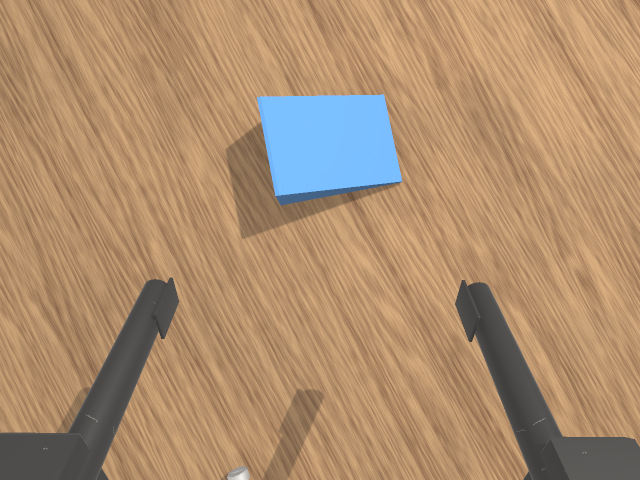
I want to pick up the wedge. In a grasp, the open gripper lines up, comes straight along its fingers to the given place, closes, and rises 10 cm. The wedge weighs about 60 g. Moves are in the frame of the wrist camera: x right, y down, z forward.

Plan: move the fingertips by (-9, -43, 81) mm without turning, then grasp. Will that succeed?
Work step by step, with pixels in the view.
Open fingertips: (211, 196) and (395, 198)
Their height above the table: 7 mm
Way in: clear.
The fingers overlap it by 13 mm from their tips.
They meet a corner or a slope.
That's too steep for friction to hold.
Answer: No.

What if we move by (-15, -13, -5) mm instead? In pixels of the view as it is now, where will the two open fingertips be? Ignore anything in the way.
(130, 255) and (422, 258)

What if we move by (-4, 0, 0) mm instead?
(164, 289) and (446, 292)

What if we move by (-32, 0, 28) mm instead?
(127, 281) and (365, 284)

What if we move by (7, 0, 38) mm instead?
(219, 279) and (445, 281)

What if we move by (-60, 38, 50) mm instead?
(89, 355) and (302, 357)

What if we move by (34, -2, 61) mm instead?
(282, 272) and (482, 274)

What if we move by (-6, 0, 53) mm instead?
(201, 276) and (410, 278)
